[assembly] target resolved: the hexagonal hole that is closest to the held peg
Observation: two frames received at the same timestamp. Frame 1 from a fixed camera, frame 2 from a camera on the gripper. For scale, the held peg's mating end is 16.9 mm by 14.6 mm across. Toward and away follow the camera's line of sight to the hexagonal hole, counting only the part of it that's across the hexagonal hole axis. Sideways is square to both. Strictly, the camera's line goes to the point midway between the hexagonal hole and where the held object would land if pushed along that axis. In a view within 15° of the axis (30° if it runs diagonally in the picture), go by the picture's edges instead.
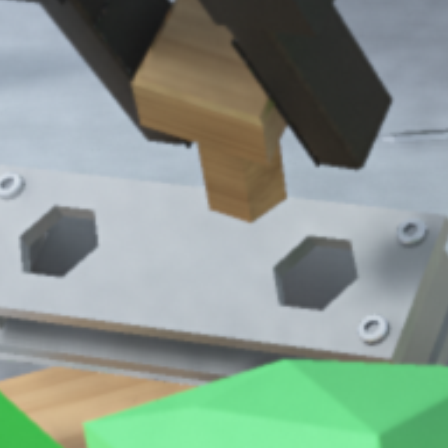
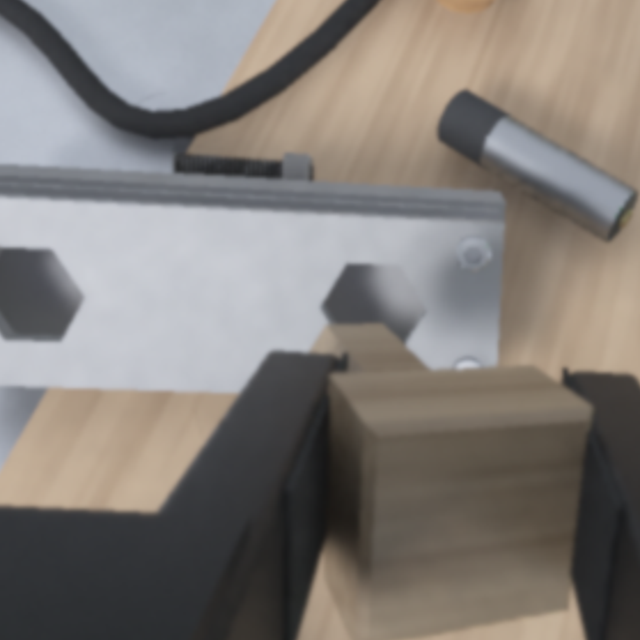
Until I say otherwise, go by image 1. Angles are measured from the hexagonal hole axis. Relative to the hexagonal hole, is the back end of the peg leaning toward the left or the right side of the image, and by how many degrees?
Toward the right side, 12 degrees

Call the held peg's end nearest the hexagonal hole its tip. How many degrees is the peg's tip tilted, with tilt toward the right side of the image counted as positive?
-12°

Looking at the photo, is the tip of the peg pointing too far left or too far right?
It's pointing too far left.

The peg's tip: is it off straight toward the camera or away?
Away, by 16°.

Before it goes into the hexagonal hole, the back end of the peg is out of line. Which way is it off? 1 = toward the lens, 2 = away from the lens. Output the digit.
1

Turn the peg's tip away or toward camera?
toward

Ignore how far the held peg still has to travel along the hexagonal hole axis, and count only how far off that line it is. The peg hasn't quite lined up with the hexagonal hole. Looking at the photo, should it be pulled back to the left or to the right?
It should be pulled back to the right.

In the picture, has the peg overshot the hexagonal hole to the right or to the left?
It has overshot to the left.

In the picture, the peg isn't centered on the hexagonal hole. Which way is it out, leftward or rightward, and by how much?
Leftward, 1.2 mm
